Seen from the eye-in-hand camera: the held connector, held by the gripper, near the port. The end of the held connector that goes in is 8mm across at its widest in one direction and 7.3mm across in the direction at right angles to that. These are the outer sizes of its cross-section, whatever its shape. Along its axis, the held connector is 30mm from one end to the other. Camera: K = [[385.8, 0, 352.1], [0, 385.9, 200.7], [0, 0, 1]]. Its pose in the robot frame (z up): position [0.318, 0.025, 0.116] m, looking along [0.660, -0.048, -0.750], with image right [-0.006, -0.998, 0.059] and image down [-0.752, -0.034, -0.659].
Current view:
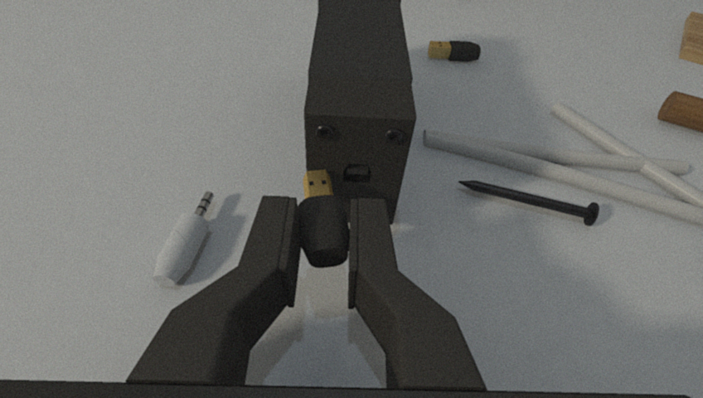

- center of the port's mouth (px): (357, 173)
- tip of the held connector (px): (316, 179)
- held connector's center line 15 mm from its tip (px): (321, 215)
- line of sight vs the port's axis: 44.5°
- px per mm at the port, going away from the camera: 2.4
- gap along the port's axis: 1.9 mm
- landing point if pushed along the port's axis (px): (316, 174)
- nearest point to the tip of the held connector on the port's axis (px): (357, 177)
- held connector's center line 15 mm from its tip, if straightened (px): (312, 218)

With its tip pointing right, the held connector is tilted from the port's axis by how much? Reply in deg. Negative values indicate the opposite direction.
-9.9

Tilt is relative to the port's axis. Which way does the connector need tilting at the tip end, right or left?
Right

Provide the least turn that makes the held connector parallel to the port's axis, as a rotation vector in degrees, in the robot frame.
[0, -5, -10]

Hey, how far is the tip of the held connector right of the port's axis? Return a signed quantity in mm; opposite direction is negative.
-12.1

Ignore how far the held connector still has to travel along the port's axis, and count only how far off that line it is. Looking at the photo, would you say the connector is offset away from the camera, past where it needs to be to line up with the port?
Yes

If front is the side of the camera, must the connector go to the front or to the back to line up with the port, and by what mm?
To the front, 1.6 mm.

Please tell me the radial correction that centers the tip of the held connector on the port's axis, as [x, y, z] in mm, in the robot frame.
[-0.2, -12.2, 1.5]

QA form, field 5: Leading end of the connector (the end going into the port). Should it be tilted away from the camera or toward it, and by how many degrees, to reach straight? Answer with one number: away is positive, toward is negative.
-4.8°

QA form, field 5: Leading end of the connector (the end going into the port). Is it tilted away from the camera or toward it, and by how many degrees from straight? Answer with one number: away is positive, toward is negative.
4.8°

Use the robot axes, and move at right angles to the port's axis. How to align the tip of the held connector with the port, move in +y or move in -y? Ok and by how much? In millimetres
-y, 12.2 mm

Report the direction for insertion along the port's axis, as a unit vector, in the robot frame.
[1.00, -0.02, 0.00]
